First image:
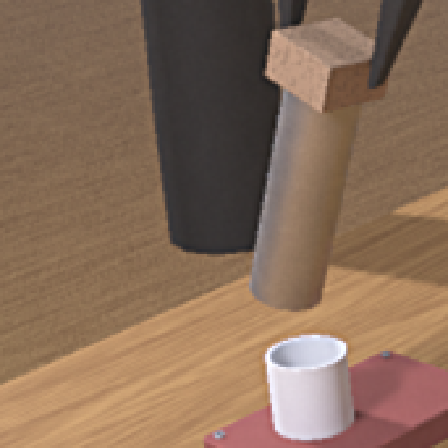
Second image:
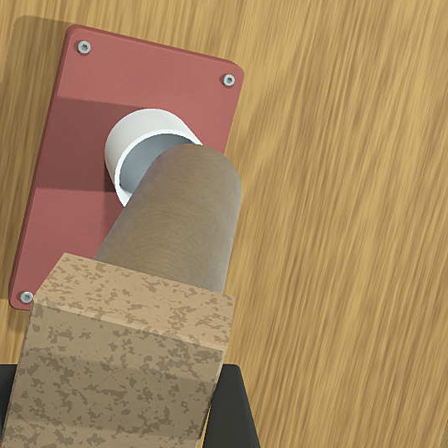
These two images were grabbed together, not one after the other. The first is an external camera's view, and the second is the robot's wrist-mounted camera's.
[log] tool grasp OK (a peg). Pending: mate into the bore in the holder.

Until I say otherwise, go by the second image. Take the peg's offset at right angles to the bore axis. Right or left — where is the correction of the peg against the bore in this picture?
Left
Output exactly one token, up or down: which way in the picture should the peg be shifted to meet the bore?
down
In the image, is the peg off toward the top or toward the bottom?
Top
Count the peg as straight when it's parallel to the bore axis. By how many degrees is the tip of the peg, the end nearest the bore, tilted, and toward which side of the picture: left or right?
19.2° to the right
